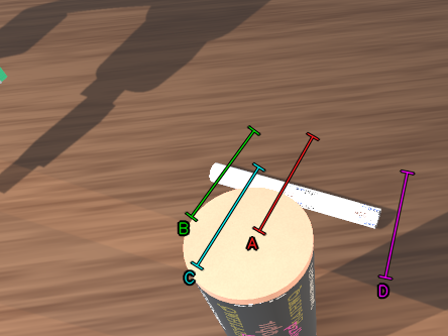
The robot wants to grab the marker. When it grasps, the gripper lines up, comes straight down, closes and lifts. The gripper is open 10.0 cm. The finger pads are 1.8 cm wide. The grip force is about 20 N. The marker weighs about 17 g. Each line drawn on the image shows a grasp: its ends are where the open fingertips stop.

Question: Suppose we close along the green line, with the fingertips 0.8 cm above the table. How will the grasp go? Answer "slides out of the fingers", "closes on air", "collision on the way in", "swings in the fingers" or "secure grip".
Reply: secure grip
